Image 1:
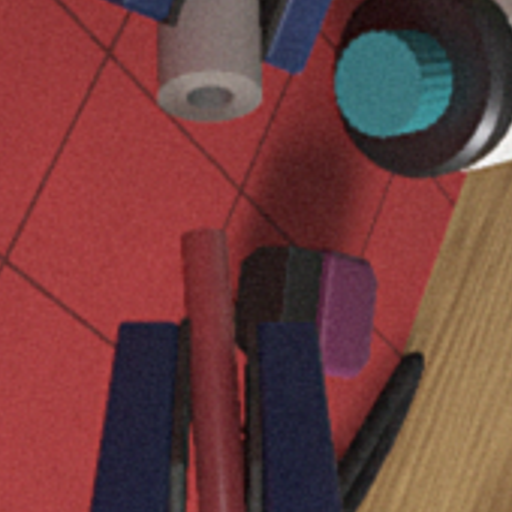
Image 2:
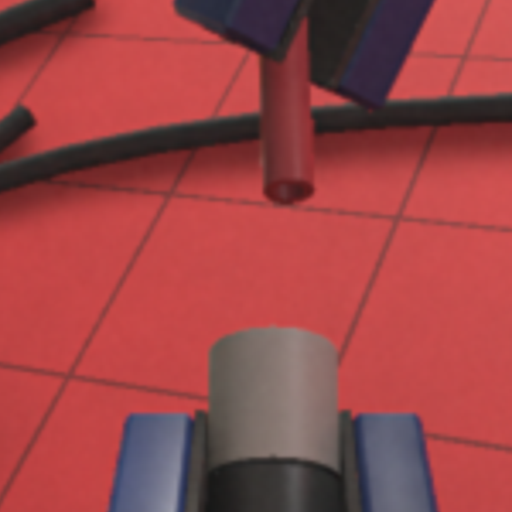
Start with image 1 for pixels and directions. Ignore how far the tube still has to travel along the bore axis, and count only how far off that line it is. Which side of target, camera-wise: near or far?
Near.

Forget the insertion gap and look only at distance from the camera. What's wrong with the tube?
Too close to the camera.

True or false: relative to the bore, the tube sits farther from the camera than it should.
False

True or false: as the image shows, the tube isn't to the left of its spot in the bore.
False

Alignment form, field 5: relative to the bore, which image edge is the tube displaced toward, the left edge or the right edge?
Left edge

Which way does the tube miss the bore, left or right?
left

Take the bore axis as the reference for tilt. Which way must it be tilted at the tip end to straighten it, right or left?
right

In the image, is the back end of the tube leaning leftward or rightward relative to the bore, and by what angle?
Rightward, 2°

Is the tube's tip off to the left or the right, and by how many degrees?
The left, 2°
